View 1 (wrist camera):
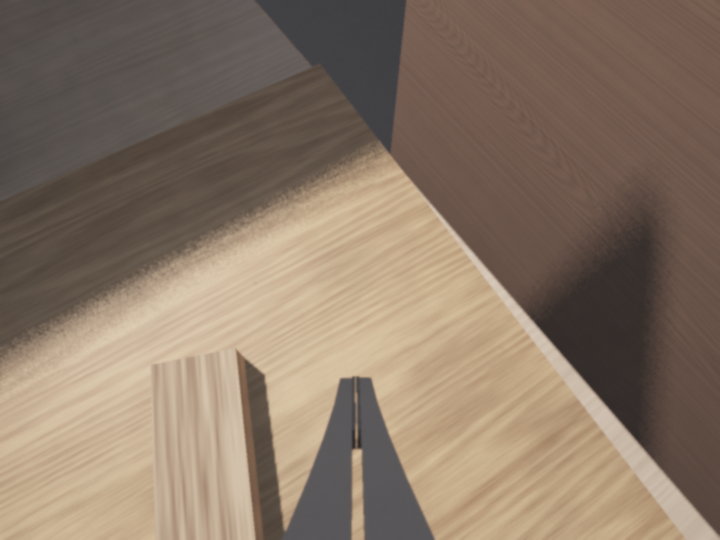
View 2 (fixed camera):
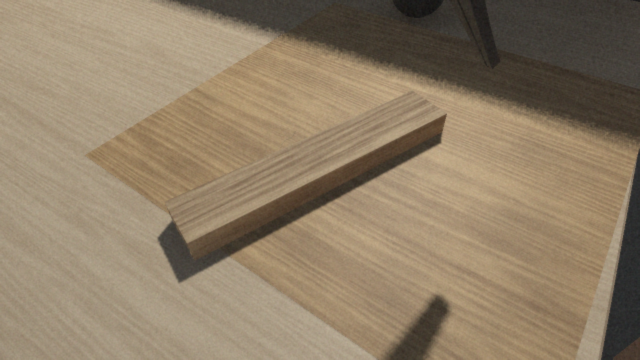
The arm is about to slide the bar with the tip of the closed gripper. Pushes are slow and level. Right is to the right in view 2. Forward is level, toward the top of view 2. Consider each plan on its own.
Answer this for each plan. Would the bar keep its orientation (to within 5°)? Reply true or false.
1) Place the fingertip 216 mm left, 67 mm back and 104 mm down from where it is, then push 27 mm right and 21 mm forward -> true
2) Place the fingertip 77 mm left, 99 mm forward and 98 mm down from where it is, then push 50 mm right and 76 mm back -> false
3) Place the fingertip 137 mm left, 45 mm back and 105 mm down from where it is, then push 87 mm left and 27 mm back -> true
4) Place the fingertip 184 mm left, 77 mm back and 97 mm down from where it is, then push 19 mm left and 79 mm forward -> false
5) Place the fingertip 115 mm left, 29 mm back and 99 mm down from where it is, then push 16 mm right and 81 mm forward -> false
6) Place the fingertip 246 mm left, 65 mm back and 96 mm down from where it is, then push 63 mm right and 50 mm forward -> true
